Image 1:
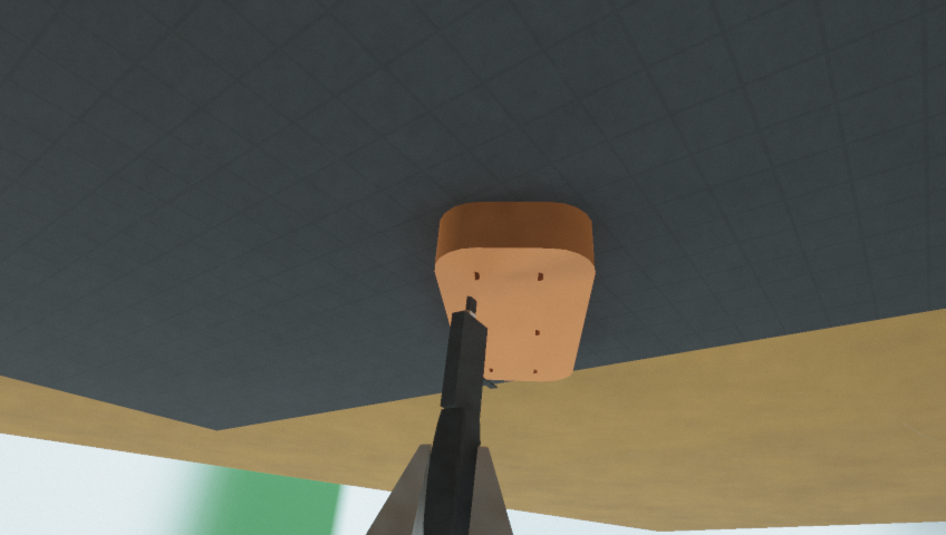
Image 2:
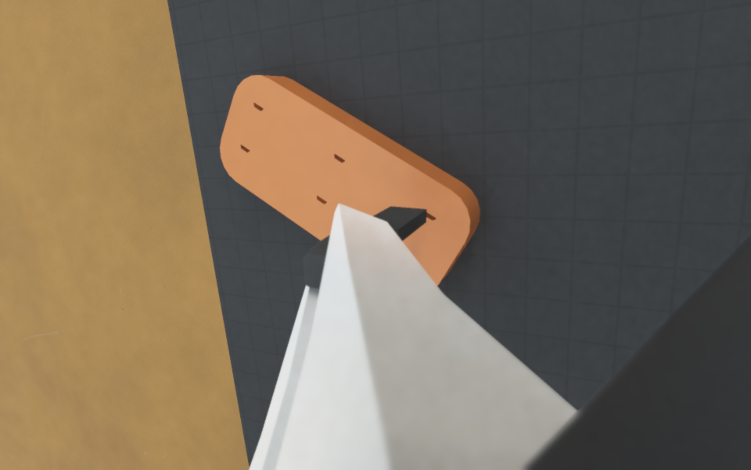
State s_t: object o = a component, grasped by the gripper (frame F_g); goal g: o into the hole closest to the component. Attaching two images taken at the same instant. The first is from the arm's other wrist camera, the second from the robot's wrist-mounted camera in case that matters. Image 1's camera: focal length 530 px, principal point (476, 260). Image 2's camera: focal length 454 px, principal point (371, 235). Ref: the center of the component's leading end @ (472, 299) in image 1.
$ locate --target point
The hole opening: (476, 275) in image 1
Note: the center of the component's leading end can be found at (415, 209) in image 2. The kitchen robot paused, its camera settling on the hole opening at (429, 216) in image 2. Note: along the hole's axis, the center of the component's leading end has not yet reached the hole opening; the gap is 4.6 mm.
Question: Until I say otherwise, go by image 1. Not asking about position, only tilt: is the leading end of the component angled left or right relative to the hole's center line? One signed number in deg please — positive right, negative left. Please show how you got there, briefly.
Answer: Leading end at (472, 299)
50 mm back along its center line: (449, 515)
If it were straight, that would be at (457, 516)
The difference has a component of 8.0 px left
At about 4.89 px/mm, that's 8.0 / 4.89 = 1.6 mm
Its back end leans asin(1.6 / 50) = 2° that way, so its leading end points right
=> 2
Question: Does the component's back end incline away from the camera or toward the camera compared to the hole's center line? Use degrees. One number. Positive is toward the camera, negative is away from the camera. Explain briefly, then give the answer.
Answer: If it were straight, the component would be seen about 63° from end-on
It's seen about 62° from end-on
Its back end leans 63 - 62 = 1° toward the camera, so its leading end points away from the camera
=> 1
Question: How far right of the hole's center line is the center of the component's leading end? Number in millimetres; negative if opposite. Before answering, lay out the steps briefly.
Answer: Leading end at (472, 299), hole at (476, 275)
Gap along the axis ≈ 4.6 mm
Pushed straight in, it lands at (473, 283)
Its miss has a component of 2.6 px left
Scale that way ≈ 3.92 px/mm
Offset = 2.6 / 3.92 = 0.7 mm
=> -0.7
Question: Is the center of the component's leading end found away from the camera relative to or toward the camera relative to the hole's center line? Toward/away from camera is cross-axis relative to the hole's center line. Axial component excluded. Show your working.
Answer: Image 1: leading end at (472, 299), hole at (476, 275)
Image 2: leading end at (415, 209), hole at (429, 216)
Let g be the gap along the axis, d the offset away from image 1's camera, and s the offset to the right in image 1
s ≈ -0.7 mm
In image 1 it looks 5.9 mm out along the axis: 0.87 g + 0.49 d = 5.9
In image 2 it looks -4.1 mm across the axis (down is positive): -0.96 d + 0.28 s = -4.1
Solving: g = 4.5 mm, d = 4.1 mm
=> Away
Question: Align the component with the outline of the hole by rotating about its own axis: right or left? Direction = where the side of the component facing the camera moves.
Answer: Right
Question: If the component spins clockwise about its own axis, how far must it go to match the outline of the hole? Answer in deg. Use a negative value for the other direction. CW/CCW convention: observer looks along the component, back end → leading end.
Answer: 28
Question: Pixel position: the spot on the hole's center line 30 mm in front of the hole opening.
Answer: (468, 392)
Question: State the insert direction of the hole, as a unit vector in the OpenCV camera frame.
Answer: [0.06, -0.85, 0.52]
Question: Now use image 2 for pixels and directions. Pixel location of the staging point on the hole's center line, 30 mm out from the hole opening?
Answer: (390, 244)
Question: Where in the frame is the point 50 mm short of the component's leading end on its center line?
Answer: (336, 261)
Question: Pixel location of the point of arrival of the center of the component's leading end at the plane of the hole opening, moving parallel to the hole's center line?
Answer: (420, 206)
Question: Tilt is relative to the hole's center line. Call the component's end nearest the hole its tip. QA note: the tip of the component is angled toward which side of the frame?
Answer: Left
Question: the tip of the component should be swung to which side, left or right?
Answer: right
